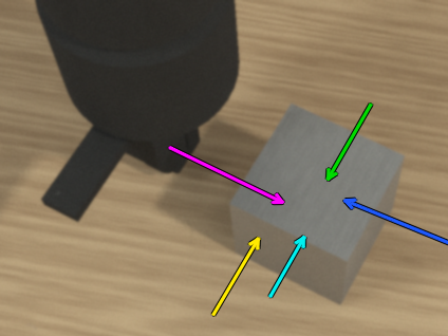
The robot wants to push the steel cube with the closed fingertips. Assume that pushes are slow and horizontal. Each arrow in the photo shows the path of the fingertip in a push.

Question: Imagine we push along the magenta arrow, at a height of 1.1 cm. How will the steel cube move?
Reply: It slides along with almost no turn.

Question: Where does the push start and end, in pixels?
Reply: From [170, 147] to [282, 202]
